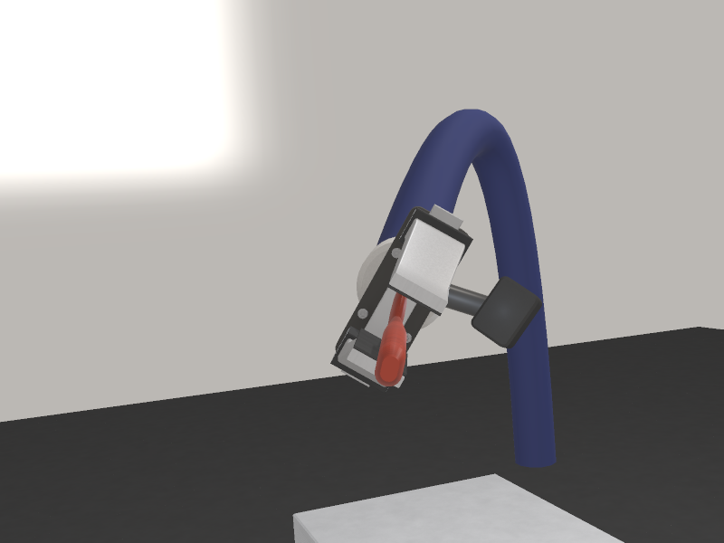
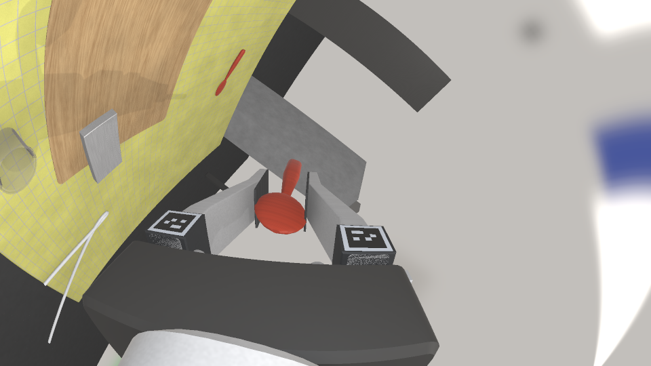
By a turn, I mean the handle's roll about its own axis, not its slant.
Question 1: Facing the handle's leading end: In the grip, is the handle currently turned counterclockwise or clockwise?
counterclockwise
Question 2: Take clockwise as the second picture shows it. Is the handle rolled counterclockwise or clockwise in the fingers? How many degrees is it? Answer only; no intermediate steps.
clockwise, 16°
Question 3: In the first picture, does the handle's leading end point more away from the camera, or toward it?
toward
